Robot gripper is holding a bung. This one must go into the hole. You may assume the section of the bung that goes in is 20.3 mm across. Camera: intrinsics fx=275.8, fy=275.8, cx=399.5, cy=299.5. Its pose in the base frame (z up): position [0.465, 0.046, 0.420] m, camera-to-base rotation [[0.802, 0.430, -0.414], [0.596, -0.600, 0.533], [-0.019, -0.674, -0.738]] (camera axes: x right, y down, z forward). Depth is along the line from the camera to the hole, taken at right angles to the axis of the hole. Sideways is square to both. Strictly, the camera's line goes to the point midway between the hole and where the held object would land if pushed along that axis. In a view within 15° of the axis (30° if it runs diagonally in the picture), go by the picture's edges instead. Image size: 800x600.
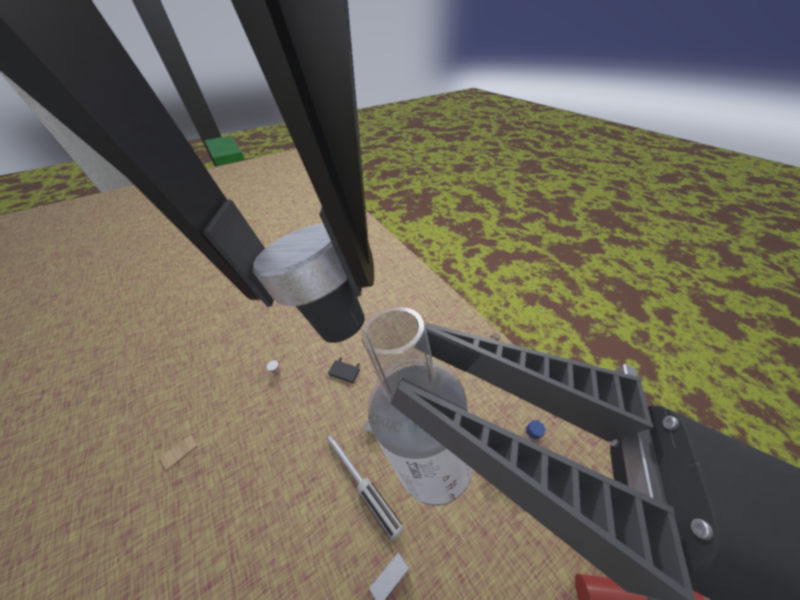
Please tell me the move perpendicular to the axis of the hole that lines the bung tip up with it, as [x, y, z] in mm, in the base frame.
[14.5, 10.3, 3.4]
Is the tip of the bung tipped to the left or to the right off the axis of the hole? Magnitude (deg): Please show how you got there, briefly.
Tip at x=342, y=324
30 mm back along its center line: x=303, y=258
If it were straight, that would be at x=310, y=256
The difference has a component of 7.6 px to the left
At about 3.31 px/mm, that's 7.6 / 3.31 = 2.3 mm
Its tail end leans asin(2.3 / 30) = 4° that way, so its tip points to the right
=> right, 4 deg
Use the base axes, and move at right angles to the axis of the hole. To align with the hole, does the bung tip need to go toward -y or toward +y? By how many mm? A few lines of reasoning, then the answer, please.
Move to the right ≈ 16.7 mm, along [0.52, 0.84, 0.12]
Move away from the viewer ≈ -7.1 mm, along [-0.82, 0.54, -0.20]
y: 16.7 × 0.84 + -7.1 × 0.54 = 10.2 mm
=> +y, 10.2 mm
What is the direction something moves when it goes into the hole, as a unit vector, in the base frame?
[0.23, 0.00, -0.97]
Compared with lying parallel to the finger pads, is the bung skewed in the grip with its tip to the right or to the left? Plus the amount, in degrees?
right, 7 deg
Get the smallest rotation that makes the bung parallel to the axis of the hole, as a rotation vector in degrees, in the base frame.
[-2, 4, -1]
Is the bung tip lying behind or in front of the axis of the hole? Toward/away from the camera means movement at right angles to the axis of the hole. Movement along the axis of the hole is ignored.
behind
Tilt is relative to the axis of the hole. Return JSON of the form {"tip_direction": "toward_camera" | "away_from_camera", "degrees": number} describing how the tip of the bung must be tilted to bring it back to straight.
{"tip_direction": "away_from_camera", "degrees": 2}
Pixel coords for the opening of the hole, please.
x=392, y=328
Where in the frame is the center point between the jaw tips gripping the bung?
x=317, y=285
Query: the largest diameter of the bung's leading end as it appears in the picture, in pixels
49 px
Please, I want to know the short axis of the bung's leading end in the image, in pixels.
28 px
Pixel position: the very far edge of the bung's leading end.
x=339, y=311
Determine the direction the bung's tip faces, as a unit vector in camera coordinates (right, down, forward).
[0.29, 0.75, 0.60]
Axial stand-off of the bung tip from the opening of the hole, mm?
5.0 mm
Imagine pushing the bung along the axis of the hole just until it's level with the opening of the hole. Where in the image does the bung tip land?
x=347, y=333
